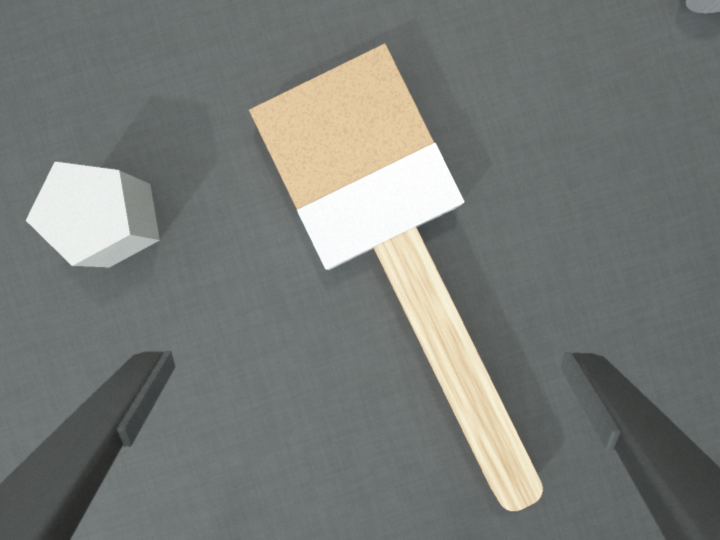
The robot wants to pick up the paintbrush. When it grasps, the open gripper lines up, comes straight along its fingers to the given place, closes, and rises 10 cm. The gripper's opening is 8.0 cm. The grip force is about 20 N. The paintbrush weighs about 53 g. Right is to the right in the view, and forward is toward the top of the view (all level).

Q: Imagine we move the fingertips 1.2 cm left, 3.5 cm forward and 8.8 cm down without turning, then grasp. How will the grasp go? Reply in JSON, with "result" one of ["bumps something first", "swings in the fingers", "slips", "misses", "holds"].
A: {"result": "holds"}
